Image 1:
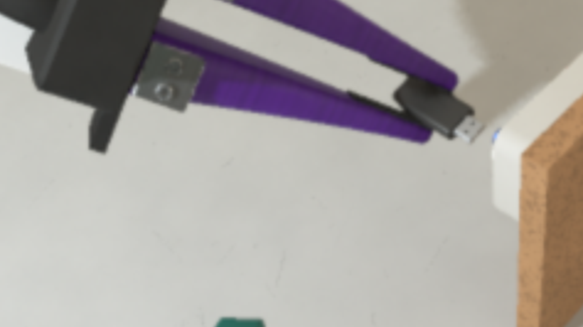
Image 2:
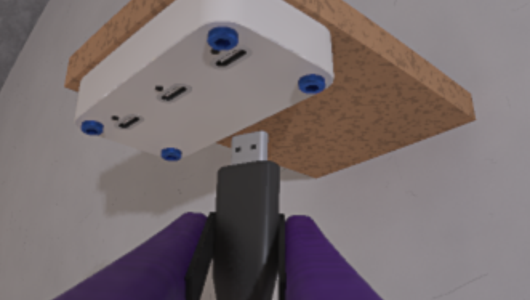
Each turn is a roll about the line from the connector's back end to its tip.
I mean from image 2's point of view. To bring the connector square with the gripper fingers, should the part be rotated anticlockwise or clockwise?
Clockwise
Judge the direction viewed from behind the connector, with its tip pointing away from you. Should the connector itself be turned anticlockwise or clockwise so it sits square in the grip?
Clockwise
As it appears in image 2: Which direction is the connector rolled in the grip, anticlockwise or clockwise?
Anticlockwise
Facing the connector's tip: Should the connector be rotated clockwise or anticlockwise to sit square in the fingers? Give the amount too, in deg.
29° anticlockwise
